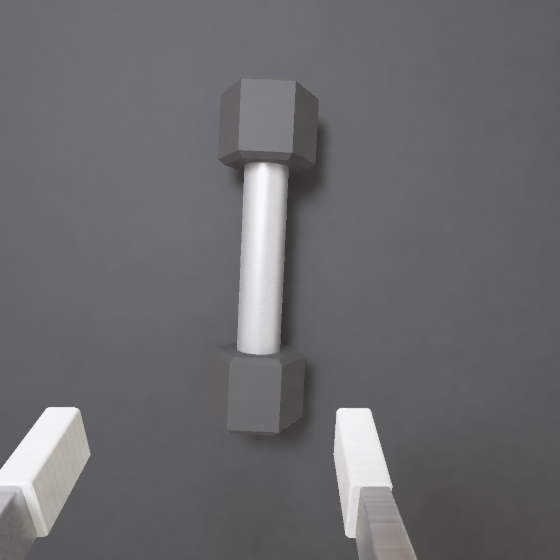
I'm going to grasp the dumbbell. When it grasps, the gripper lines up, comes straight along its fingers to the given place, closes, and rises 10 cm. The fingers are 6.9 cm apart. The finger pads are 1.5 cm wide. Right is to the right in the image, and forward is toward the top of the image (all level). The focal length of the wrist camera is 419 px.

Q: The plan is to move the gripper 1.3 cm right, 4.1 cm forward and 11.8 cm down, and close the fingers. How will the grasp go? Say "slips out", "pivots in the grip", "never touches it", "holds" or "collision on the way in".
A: holds

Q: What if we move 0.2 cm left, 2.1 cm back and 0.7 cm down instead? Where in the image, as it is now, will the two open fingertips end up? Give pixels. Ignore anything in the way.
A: (92, 490) and (323, 491)

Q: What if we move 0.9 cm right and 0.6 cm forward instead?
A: (117, 409) and (367, 410)

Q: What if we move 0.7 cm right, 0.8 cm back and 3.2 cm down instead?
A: (149, 415) and (343, 415)

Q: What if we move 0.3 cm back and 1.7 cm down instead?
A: (111, 418) and (327, 418)

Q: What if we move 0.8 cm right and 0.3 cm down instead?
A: (120, 427) and (362, 428)

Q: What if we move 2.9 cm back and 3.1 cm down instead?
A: (129, 472) and (322, 473)

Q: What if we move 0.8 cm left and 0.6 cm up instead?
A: (42, 443) and (305, 444)

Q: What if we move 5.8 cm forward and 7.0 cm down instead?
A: (156, 234) and (315, 234)
